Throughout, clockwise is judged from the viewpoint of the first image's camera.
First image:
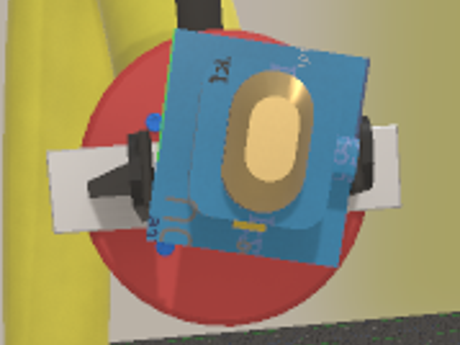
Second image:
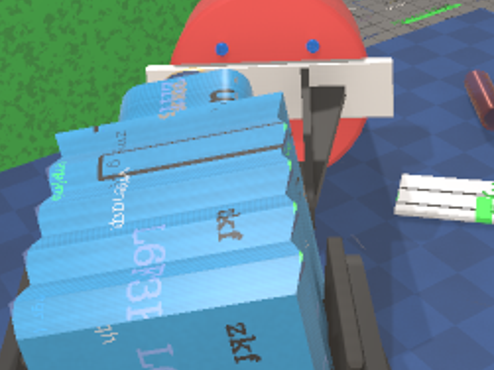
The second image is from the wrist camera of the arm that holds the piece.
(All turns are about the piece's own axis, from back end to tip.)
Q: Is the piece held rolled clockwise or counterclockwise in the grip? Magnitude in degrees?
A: Clockwise, 12 deg
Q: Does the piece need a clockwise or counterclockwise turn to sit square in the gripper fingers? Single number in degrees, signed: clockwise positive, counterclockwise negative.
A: -12
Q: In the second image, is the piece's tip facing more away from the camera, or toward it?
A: Away
